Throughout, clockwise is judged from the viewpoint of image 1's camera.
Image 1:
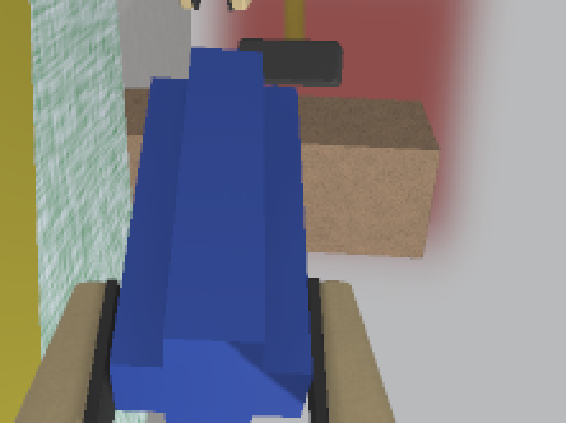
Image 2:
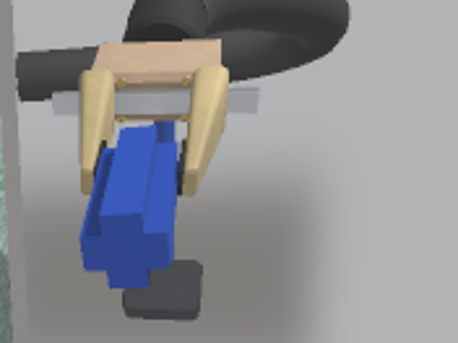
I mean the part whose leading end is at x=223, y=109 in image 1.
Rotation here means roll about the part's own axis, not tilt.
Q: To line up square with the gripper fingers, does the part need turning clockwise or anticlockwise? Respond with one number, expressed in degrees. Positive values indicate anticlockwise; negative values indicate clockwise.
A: 5
